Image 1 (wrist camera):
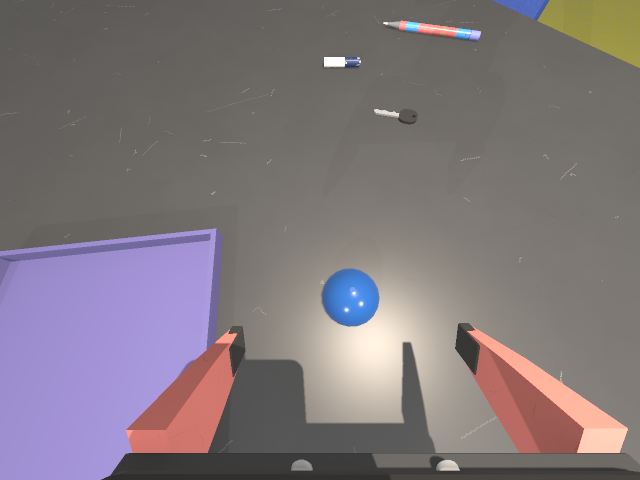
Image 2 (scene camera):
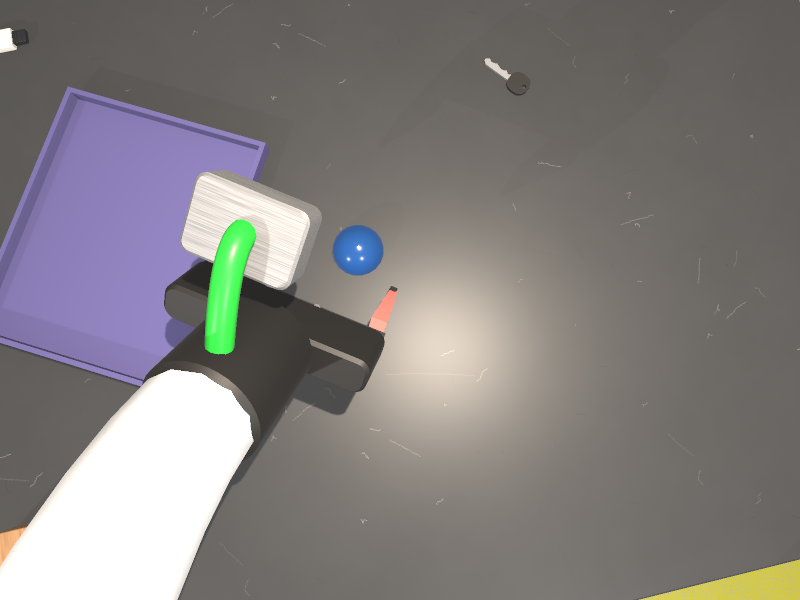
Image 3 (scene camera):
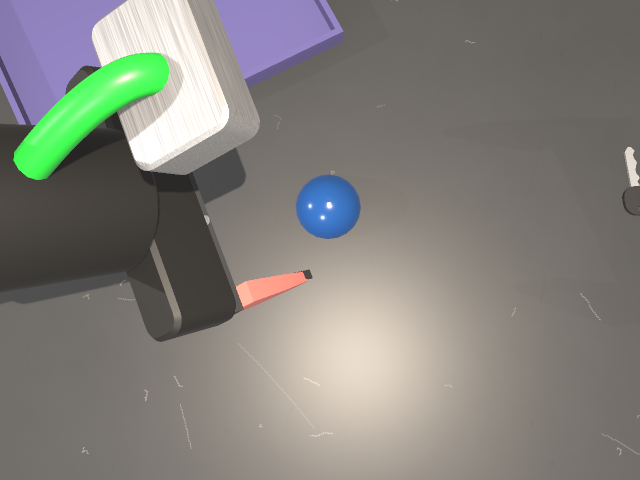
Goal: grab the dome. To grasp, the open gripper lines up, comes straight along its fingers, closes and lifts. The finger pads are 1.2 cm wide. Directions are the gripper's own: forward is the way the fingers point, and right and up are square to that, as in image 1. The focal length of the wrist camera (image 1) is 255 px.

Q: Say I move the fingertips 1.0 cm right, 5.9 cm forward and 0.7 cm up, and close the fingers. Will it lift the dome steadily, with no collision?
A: No

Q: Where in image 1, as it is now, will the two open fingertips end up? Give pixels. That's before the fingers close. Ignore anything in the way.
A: (283, 277) and (429, 274)

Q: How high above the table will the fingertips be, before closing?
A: 2.4 cm

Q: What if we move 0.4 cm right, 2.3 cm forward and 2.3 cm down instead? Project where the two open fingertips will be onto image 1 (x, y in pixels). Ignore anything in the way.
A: (267, 348) and (440, 346)

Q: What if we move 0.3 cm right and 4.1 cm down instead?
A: (257, 405) and (453, 404)

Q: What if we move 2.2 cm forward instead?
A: (256, 314) and (436, 312)

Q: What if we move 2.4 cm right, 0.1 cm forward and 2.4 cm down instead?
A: (297, 377) and (499, 375)
